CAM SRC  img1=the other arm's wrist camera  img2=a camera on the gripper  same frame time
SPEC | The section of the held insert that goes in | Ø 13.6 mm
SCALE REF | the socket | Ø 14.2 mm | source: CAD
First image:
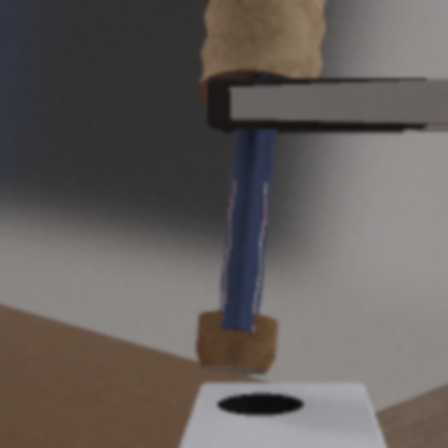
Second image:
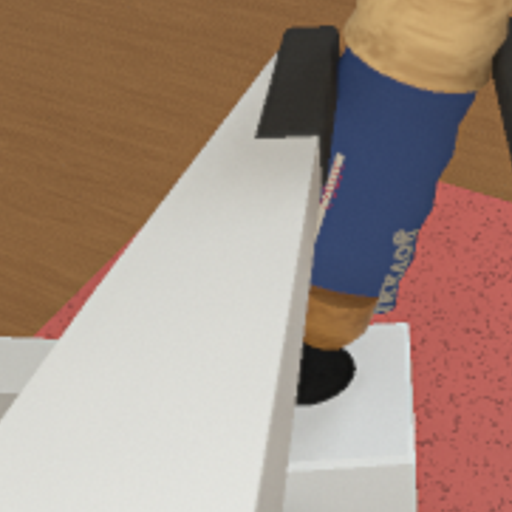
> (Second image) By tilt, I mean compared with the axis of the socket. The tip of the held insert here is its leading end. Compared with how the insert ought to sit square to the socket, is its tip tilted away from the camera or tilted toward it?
Away from the camera

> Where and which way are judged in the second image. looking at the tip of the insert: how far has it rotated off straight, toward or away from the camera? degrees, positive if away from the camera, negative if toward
+8°

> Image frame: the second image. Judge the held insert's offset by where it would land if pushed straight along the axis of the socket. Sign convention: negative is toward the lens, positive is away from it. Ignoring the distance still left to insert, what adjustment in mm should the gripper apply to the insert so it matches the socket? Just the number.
-4.1

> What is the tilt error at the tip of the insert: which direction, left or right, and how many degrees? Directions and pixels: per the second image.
Left, 19°

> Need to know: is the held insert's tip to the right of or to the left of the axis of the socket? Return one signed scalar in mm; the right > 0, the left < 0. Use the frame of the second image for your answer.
3.0

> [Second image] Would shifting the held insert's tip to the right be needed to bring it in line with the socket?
No

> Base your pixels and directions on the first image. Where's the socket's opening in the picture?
(260, 404)

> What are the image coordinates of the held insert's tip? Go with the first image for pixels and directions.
(234, 370)

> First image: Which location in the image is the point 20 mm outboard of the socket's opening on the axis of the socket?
(259, 284)

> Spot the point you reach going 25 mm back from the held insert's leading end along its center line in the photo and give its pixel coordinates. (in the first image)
(247, 224)

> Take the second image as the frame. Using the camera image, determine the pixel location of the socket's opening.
(305, 372)

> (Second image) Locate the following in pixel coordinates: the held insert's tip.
(321, 322)

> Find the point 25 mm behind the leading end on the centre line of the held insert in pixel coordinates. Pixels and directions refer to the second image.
(370, 185)

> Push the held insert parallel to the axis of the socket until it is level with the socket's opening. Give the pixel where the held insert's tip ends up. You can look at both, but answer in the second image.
(324, 352)

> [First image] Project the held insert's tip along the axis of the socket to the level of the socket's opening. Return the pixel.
(234, 400)
